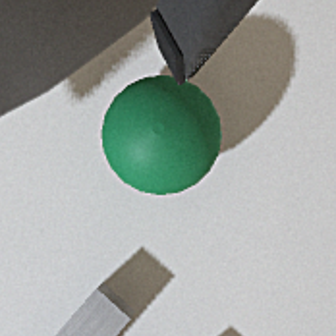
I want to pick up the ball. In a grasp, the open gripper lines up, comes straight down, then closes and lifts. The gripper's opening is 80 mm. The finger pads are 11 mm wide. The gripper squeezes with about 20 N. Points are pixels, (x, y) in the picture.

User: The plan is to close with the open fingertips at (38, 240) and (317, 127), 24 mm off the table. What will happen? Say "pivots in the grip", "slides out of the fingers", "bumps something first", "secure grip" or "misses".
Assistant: slides out of the fingers
